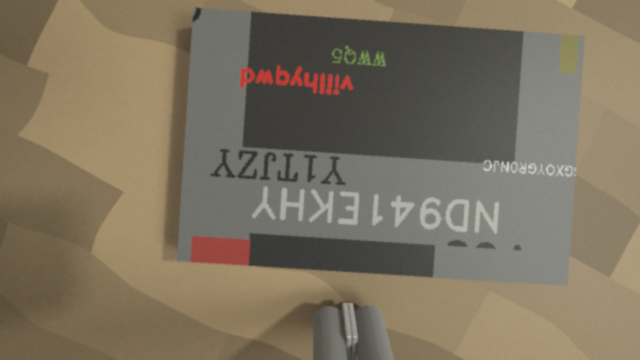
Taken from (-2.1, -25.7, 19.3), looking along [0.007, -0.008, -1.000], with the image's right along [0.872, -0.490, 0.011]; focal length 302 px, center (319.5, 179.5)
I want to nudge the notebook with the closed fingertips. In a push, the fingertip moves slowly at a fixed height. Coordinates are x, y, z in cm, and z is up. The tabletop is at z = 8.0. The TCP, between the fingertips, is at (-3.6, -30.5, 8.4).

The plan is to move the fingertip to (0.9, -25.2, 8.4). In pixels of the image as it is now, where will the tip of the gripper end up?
(384, 125)

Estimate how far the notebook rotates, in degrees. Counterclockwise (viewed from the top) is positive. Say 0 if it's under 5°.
0

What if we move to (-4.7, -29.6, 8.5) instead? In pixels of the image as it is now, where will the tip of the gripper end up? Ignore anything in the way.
(307, 307)

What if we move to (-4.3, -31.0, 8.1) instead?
(334, 332)

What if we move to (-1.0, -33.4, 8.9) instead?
(454, 357)

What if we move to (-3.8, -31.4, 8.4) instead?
(354, 340)
